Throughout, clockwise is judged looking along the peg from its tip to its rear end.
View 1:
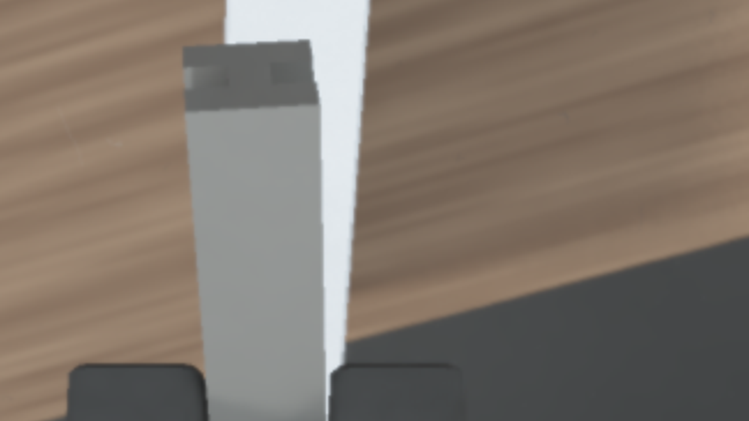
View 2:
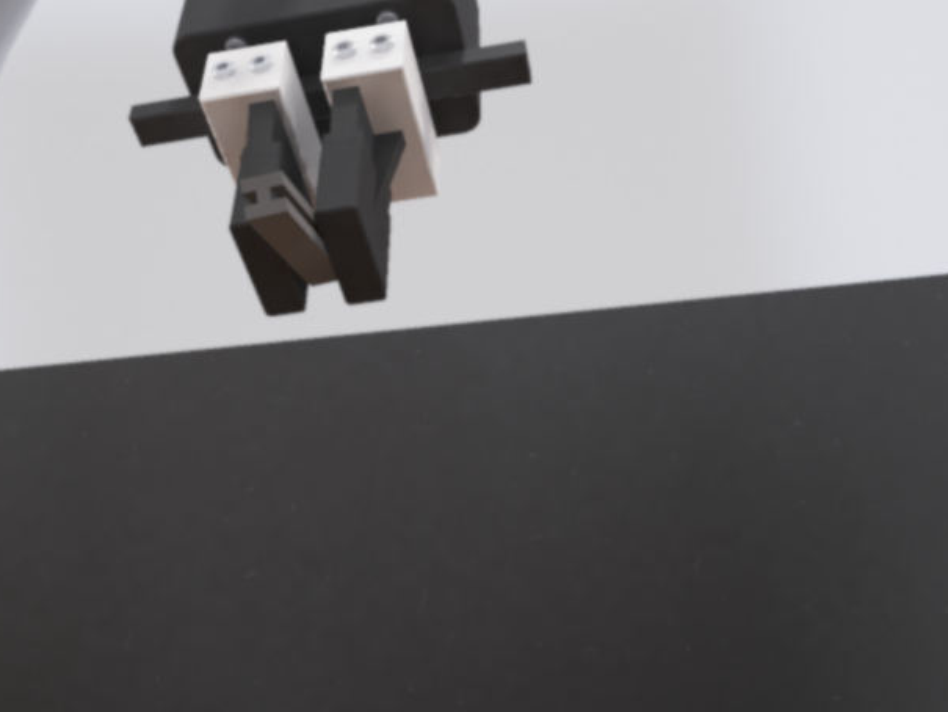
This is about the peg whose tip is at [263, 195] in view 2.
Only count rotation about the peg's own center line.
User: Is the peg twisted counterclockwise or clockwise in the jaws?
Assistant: counterclockwise
